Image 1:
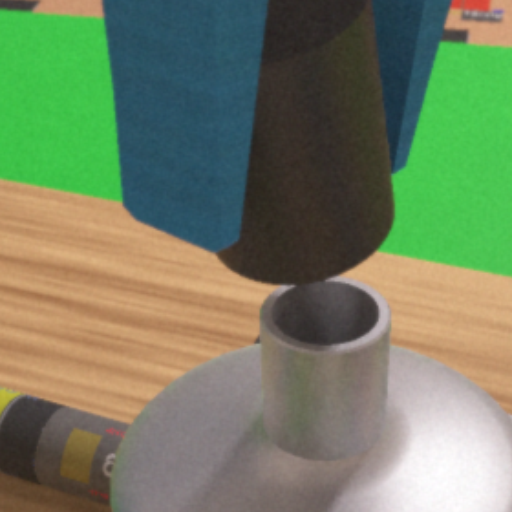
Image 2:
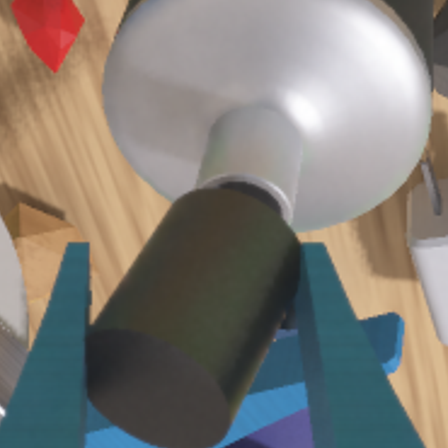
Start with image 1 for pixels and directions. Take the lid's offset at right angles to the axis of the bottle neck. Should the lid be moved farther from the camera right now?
No

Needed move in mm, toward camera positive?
2.3 mm

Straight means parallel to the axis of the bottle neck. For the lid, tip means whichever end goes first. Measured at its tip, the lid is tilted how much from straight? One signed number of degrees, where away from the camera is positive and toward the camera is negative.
+10°

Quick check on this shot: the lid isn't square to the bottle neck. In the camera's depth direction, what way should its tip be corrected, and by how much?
Toward the camera, 10°

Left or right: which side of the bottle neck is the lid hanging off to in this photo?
left

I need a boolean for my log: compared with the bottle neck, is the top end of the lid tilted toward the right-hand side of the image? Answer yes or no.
no

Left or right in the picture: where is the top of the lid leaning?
Left
